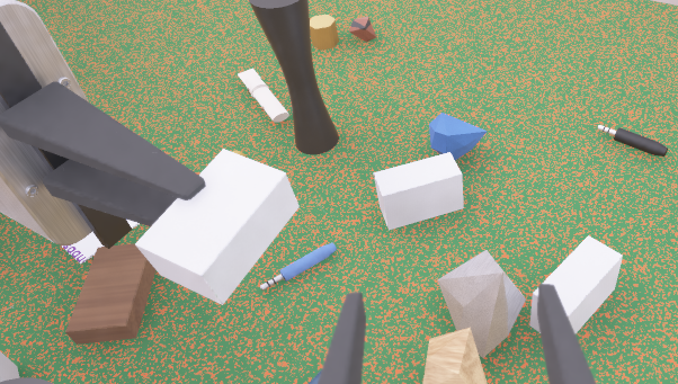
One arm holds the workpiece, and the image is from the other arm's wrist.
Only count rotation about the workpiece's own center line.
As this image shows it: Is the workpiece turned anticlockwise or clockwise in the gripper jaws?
Anticlockwise

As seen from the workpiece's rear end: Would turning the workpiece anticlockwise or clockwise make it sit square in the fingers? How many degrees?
6 degrees anticlockwise

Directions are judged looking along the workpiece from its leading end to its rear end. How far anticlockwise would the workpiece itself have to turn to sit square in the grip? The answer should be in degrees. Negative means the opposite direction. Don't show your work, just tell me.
-6
